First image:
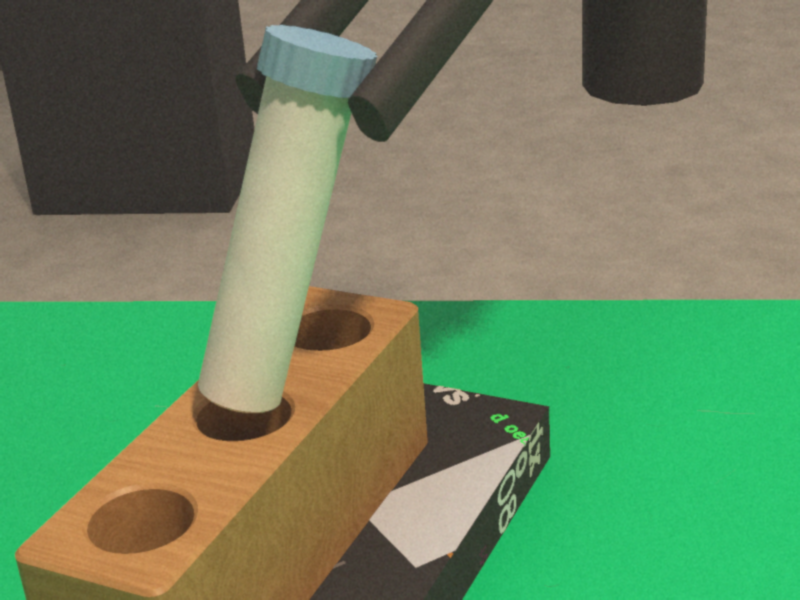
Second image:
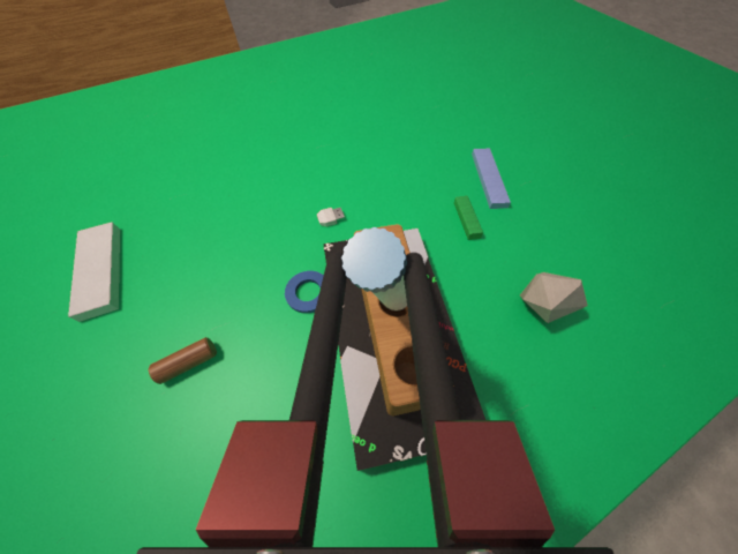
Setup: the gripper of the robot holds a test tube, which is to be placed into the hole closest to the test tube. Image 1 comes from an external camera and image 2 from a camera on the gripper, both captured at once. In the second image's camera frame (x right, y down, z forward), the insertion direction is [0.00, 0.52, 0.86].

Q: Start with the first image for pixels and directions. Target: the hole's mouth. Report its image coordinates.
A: [243, 412]
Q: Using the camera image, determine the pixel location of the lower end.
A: [238, 395]
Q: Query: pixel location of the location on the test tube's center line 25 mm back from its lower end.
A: [257, 313]
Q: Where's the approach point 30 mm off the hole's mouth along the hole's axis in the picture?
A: [229, 318]
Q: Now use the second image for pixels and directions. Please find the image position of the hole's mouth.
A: [396, 300]
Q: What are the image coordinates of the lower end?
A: [396, 295]
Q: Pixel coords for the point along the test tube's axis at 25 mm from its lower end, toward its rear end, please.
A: [392, 289]
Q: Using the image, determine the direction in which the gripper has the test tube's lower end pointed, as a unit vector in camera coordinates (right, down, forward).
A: [0.17, 0.23, 0.96]
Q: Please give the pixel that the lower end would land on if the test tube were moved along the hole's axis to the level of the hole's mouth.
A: [395, 298]
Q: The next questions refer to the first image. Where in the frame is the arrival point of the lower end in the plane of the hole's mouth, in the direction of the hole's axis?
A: [241, 414]
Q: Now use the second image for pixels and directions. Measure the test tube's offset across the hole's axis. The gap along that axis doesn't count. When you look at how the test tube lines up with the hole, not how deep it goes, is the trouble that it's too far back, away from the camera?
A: Yes
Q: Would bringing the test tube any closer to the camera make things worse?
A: No
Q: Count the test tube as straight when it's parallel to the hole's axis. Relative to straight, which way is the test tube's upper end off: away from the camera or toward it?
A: Its upper end is off toward the camera.
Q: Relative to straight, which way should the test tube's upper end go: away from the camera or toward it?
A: Its upper end should go away from the camera.
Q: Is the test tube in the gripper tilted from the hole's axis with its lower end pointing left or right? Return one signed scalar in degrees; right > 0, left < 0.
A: 7
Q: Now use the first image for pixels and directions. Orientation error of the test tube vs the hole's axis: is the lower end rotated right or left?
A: Left
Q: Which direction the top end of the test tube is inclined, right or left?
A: It is inclined to the right.
